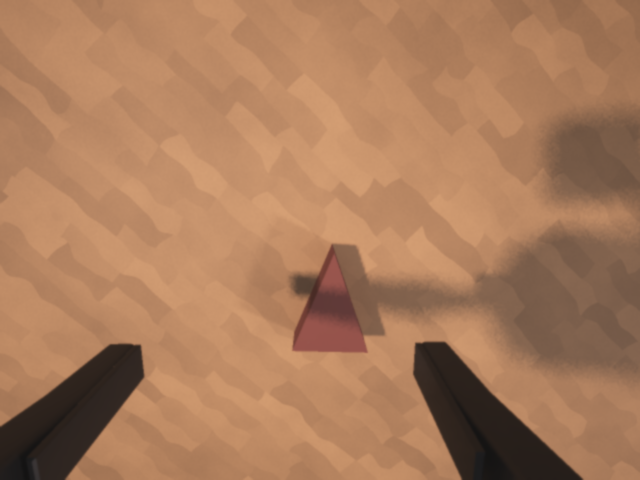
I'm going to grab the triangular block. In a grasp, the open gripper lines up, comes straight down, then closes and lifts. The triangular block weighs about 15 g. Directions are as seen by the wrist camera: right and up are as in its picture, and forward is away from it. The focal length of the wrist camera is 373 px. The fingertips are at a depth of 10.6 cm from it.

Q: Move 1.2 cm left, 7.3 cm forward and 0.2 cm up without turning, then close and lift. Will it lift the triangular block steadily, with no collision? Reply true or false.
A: false
